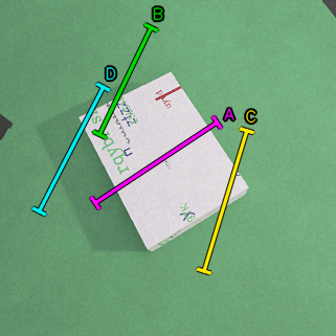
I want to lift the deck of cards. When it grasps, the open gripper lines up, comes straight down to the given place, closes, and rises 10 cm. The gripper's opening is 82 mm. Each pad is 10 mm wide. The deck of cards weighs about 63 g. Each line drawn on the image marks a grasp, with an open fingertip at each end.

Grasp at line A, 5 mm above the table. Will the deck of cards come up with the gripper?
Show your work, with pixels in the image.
Open fingertips: (95, 203) and (217, 122)
Way in: clear.
The fingers overlap it by 11 mm from their tips.
Width at the pads: 58 mm
Once gripped, the pads press on it about 5° from head-on.
Weight: about 63 g
Center of mass: (162, 156), 0 mm horizontally from the middle of where it's gripped
The pads can hold that.
Answer: Yes
